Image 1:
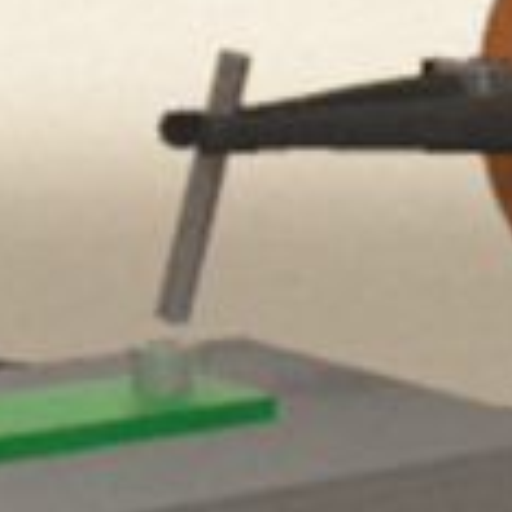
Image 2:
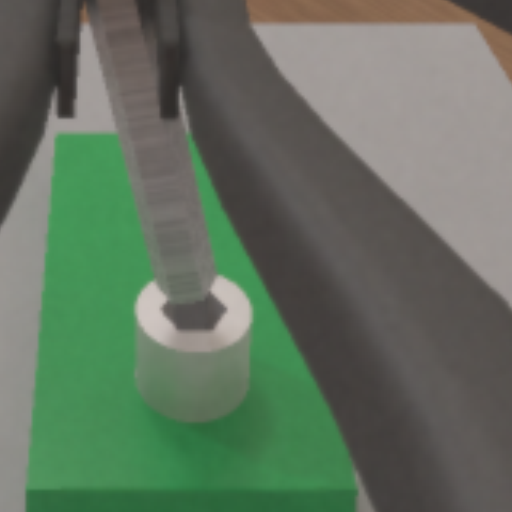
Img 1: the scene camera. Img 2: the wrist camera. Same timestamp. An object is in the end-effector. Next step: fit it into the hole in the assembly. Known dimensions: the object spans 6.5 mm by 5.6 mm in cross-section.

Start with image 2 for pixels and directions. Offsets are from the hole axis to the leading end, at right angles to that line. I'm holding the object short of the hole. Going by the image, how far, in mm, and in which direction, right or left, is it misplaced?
0.7 mm, left
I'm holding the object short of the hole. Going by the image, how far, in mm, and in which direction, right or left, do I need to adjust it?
0.7 mm, right
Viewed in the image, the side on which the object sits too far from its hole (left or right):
Left
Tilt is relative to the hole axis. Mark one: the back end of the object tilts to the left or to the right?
left
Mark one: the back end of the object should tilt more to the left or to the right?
right
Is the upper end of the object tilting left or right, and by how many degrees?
Left, 11 degrees
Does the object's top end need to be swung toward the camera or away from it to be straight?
The top end needs to be swung away from the camera.
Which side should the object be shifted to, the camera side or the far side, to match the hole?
The far side, 1.5 mm.
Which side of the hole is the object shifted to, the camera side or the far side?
The camera side, 1.5 mm.
